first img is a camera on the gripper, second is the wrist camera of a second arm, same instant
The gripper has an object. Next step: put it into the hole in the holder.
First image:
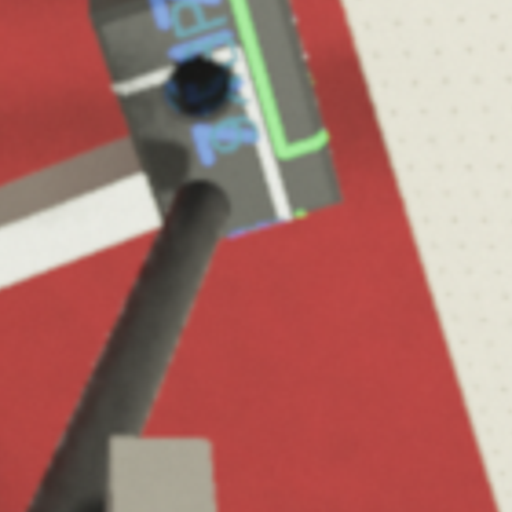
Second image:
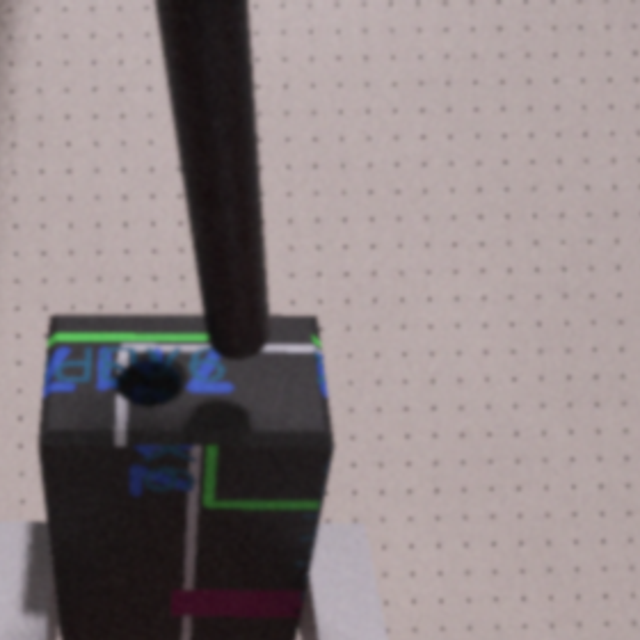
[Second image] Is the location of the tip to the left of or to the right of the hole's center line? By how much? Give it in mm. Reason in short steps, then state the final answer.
Tip at [238, 333], hole at [148, 379]
Gap along the axis ≈ 8.2 mm
Pushed straight in, it lands at [233, 397]
Its miss has a component of 85.5 px to the right
Scale that way ≈ 10.13 px/mm
Offset = 85.5 / 10.13 = 8.4 mm
Answer: 8.4 mm right

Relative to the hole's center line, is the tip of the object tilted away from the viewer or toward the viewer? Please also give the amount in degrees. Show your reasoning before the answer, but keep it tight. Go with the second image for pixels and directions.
If it were straight, the object would be seen about 49° from end-on
It's seen about 37° from end-on
Its back end leans 49 - 37 = 12° toward the viewer, so its tip points away from the viewer
Answer: 12° away

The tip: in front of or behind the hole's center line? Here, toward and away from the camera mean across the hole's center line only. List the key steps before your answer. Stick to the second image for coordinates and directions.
The second image: tip at [238, 333], hole at [148, 379]
The first image: tip at [201, 206], hole at [198, 89]
Let g be the gap along the axis, d the offset away from the second image's camera, and s the offset to the right in the second image
s ≈ 8.4 mm
In the second image it looks 4.1 mm out along the axis: 0.73 g + 0.68 d - 0.04 s = 4.1
In the first image it looks -1.4 mm across the axis (right is positive): 0.99 d + 0.1 s = -1.4
Solving: g = 8.2 mm, d = -2.3 mm
Answer: in front

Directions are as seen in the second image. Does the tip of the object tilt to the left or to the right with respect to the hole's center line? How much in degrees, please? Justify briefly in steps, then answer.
Tip at [238, 333]
30 mm back along its center line: [208, 62]
If it were straight, that would be at [267, 1]
The difference has a component of 57.4 px to the left
At about 14.64 px/mm, that's 57.4 / 14.64 = 3.9 mm
Its back end leans asin(3.9 / 30) = 7° that way, so its tip points to the right
Answer: 7° right
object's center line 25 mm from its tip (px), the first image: [150, 324]
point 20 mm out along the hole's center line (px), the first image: [211, 184]
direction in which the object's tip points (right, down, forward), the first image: [0.29, -0.56, 0.78]
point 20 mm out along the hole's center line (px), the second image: [148, 204]
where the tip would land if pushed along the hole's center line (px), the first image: [196, 167]

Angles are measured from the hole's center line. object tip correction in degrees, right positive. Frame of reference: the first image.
-13

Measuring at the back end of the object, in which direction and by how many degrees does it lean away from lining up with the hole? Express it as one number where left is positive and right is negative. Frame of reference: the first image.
+13°

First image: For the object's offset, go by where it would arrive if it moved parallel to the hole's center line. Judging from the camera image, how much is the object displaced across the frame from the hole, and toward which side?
1.3 mm toward the left

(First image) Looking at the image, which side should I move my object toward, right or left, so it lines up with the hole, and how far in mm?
Right, 1.3 mm
